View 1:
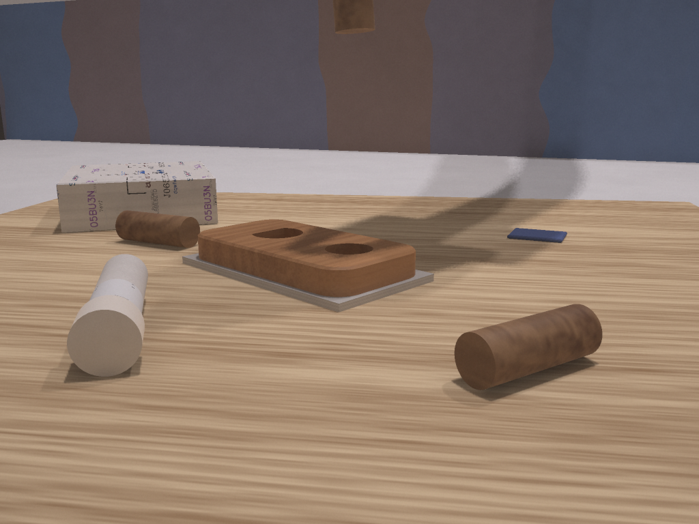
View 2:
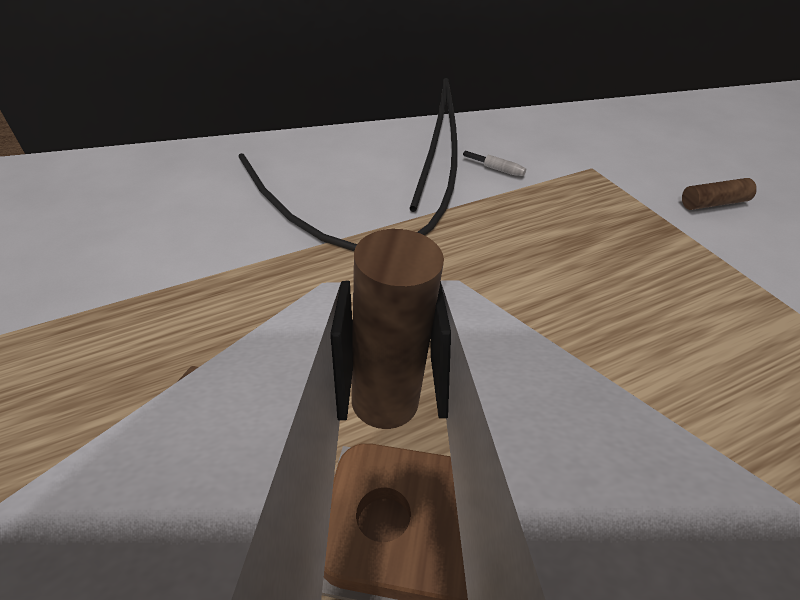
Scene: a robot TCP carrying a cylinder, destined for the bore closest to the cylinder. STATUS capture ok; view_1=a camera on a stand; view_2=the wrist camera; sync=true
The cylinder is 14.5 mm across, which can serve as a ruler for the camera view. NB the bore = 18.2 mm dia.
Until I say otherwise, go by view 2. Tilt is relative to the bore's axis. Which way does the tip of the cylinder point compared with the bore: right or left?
Left

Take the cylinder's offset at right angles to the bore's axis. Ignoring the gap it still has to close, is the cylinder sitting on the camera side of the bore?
Yes

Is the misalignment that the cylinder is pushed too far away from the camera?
No

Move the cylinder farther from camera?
Yes

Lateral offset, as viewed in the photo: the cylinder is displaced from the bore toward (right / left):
Right
